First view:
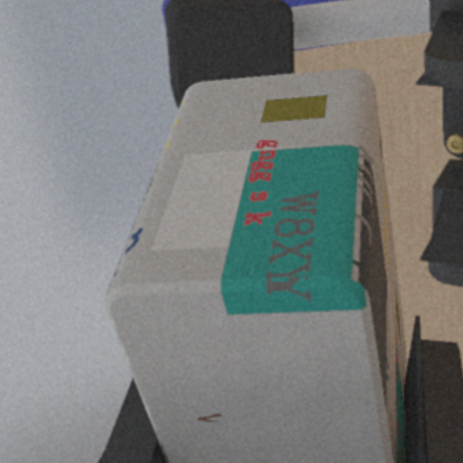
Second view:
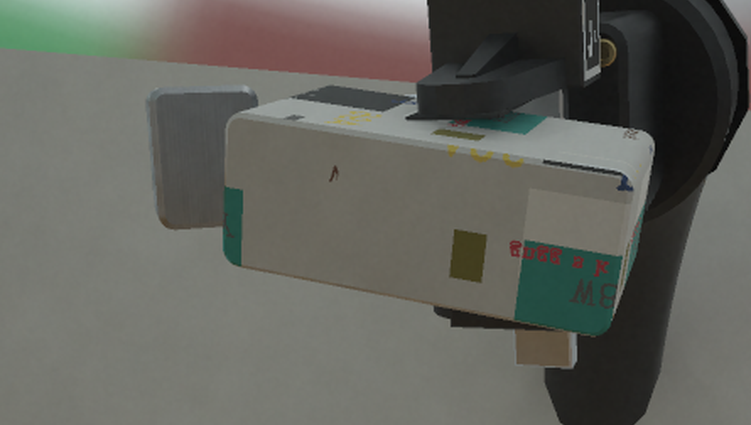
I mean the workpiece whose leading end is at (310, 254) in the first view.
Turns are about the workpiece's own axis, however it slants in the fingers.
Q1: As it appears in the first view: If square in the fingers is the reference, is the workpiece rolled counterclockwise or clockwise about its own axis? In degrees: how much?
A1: Counterclockwise, 10 deg

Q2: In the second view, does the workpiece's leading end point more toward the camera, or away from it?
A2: Toward
